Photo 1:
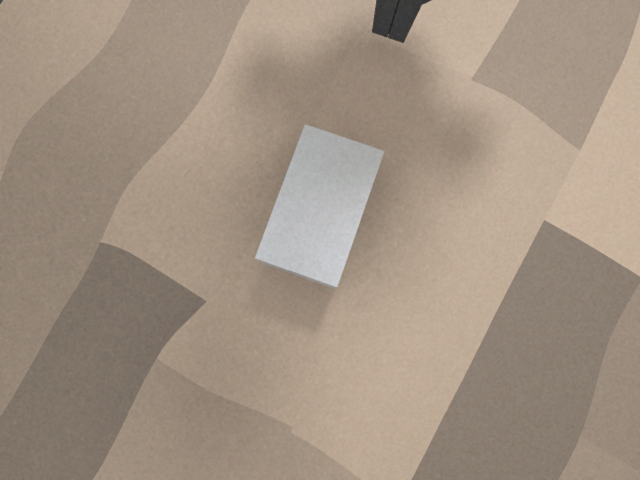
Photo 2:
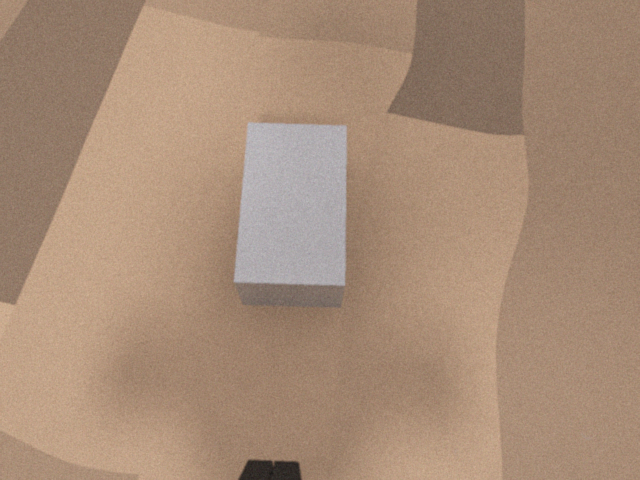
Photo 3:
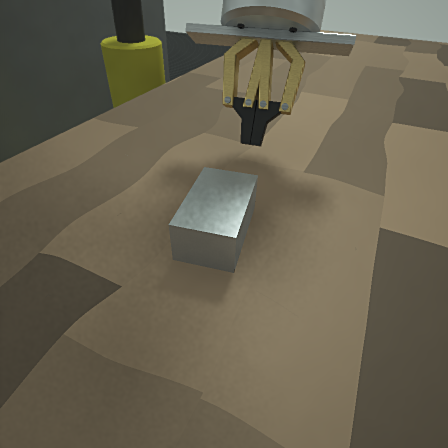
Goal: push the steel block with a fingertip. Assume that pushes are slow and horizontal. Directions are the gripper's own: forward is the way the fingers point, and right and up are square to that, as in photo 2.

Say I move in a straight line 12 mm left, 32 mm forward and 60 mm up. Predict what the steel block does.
It slides, and turns clockwise by about 10° (seen from above).

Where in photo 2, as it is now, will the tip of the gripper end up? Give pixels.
(251, 245)

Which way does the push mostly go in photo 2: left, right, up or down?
up
